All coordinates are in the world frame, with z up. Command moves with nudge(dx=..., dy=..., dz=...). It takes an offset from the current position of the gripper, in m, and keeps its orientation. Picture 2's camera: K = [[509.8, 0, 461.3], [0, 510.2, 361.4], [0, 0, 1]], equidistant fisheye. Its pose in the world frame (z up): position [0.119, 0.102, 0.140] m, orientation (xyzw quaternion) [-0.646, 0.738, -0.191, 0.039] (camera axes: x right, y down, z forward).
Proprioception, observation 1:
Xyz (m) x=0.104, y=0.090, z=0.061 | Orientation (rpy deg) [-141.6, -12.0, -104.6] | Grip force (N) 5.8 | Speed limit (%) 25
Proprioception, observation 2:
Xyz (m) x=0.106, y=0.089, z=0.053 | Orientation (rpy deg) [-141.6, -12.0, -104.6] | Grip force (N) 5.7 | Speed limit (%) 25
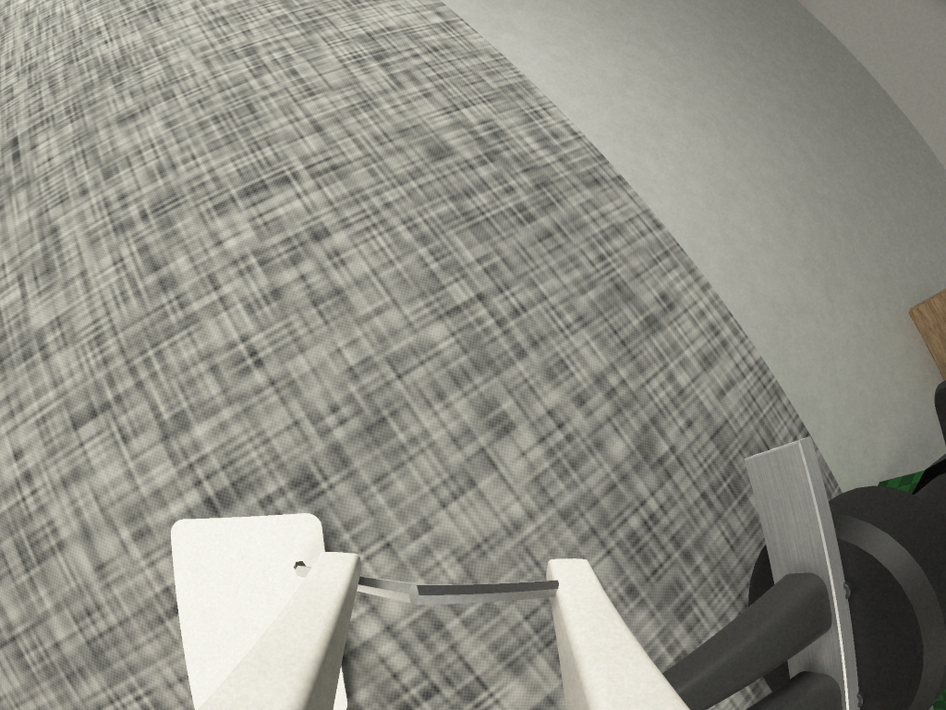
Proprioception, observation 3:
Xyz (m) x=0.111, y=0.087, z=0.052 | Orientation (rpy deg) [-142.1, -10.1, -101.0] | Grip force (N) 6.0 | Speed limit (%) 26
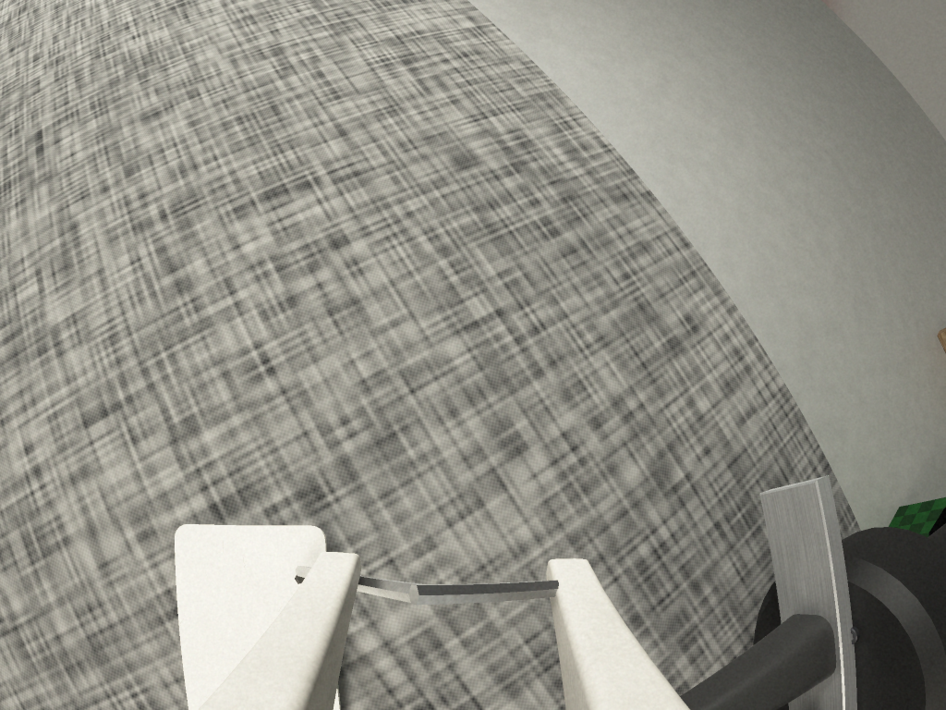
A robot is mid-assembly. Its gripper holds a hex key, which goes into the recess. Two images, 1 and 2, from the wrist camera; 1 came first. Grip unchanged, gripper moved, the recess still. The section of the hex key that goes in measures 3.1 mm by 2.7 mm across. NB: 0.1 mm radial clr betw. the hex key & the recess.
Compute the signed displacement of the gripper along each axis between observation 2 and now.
x=0.005, y=-0.002, z=-0.001
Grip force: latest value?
6.0 N
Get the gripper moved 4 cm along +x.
nudge(dx=0.040, dy=0.000, dz=0.000)
